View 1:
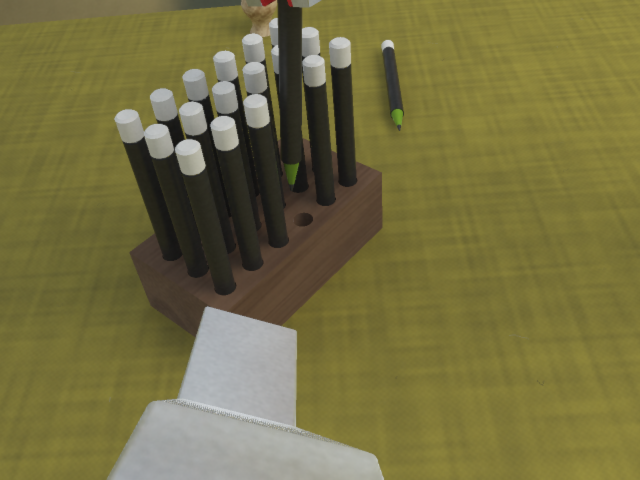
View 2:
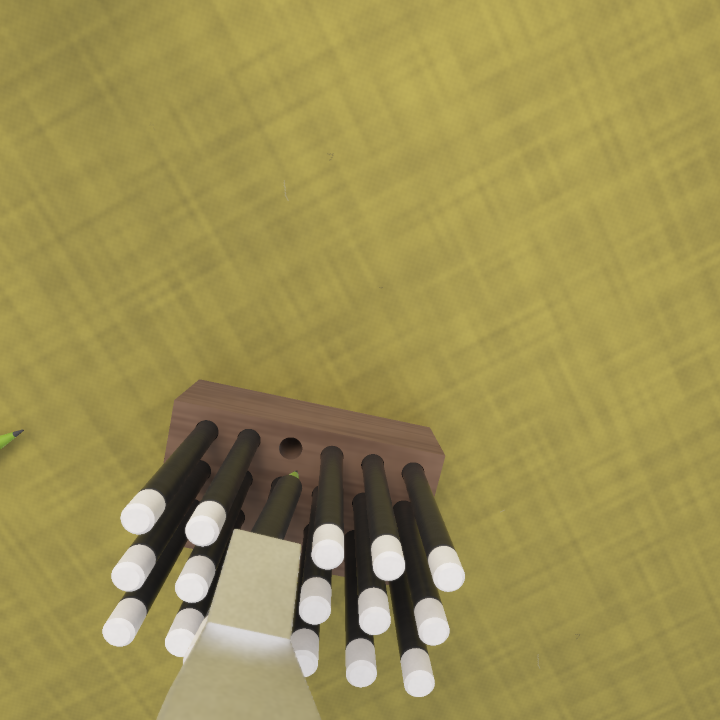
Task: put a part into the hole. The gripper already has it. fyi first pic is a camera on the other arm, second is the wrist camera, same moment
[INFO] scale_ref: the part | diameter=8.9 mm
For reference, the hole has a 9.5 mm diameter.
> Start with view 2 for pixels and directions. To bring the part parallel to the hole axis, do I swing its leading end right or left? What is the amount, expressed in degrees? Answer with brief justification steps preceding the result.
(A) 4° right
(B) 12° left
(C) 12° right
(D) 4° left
Leading end at (296, 471)
50 mm back along its center line: (271, 526)
If it were straight, that would be at (282, 540)
The difference has a component of 13.6 px left
At about 3.61 px/mm, that's 13.6 / 3.61 = 3.8 mm
Its rear end leans asin(3.8 / 50) = 4° that way, so its leading end points right
Final answer: D

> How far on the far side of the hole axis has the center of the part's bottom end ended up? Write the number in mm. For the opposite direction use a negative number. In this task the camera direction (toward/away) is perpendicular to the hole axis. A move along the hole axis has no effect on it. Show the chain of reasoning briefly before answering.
View 2: leading end at (296, 471), hole at (290, 448)
View 1: leading end at (291, 190), hole at (303, 219)
Let g be the gap along the axis, d the offset away from view 2's camera, and s the offset to the right in view 2
s ≈ 4.2 mm
In view 2 it looks 7.6 mm out along the axis: 0.35 g + 0.94 d - 0.03 s = 7.6
In view 1 it looks 13.5 mm out along the axis: 0.73 g + 0.49 d - 0.47 s = 13.5
Solving: g = 20.9 mm, d = 0.4 mm
Final answer: 0.4

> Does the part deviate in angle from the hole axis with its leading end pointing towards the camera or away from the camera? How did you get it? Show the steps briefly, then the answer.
If it were straight, the part would be seen about 23° from end-on
It's seen about 19° from end-on
Its rear end leans 23 - 19 = 4° towards the camera, so its leading end points away from the camera
Final answer: away
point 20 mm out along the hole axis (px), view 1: (298, 187)
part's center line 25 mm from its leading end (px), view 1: (291, 144)
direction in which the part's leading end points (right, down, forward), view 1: [-0.02, 0.72, 0.69]
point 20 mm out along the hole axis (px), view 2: (285, 466)
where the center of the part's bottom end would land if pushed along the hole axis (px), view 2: (300, 452)
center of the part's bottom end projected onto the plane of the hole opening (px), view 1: (296, 224)

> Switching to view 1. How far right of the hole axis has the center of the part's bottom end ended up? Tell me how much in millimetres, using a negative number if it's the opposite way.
-3.5

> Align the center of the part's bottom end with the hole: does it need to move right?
yes
